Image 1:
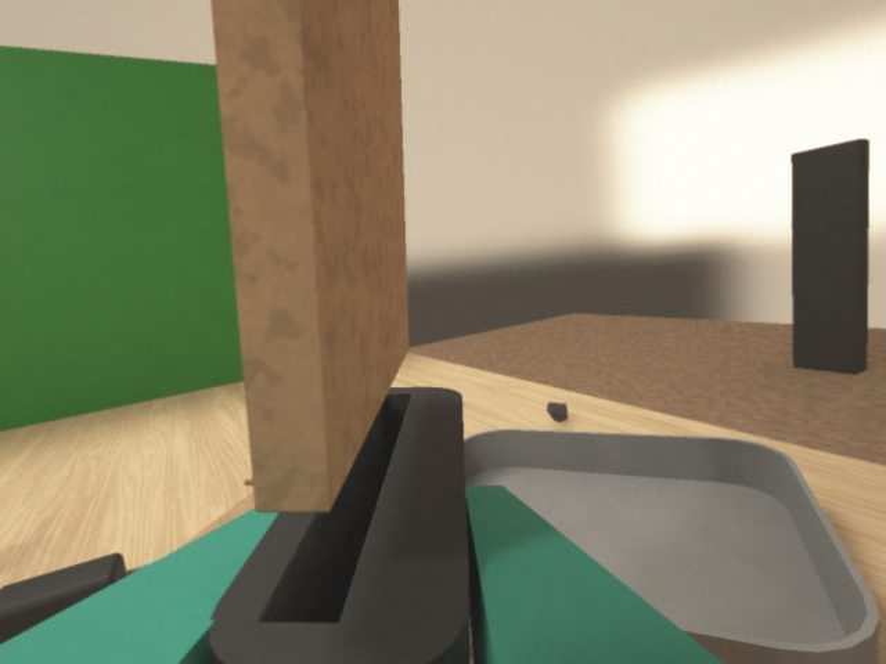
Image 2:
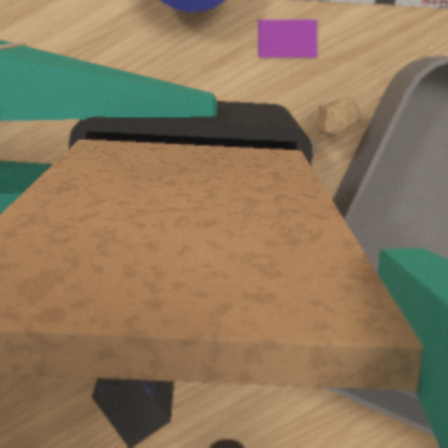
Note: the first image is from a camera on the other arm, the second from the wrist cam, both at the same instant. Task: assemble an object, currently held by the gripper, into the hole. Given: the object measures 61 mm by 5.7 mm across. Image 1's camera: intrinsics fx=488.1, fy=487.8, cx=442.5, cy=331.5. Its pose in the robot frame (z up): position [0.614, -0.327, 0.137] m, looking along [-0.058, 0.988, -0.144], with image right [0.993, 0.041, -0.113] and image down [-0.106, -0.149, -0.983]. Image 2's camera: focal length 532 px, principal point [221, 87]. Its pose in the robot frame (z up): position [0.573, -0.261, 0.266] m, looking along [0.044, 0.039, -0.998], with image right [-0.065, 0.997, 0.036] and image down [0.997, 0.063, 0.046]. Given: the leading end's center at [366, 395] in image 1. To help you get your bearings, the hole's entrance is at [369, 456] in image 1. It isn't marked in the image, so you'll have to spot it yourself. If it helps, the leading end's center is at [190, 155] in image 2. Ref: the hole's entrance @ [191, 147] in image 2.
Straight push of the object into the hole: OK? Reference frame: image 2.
Yes. It's lined up and straight, so push it straight in.
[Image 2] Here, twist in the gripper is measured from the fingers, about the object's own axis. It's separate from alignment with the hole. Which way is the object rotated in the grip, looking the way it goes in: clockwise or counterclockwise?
clockwise
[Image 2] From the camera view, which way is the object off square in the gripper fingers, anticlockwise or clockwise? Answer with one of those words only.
clockwise
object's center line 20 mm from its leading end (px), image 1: [360, 247]
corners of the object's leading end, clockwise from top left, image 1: [380, 350], [409, 350], [329, 513], [255, 513]
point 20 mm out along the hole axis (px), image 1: [363, 314]
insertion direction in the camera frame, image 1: [0.02, 0.99, 0.16]
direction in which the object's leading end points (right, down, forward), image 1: [0.02, 0.99, 0.16]
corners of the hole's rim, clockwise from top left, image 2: [86, 131], [296, 142], [295, 162], [85, 151]
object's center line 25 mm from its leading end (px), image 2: [185, 184]
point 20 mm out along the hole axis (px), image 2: [188, 166]
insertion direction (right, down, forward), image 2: [-0.02, -0.14, 0.99]
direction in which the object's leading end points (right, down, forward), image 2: [-0.01, -0.14, 0.99]
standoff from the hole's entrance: 8.9 mm
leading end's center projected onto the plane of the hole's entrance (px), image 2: [191, 146]
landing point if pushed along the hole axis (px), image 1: [369, 456]
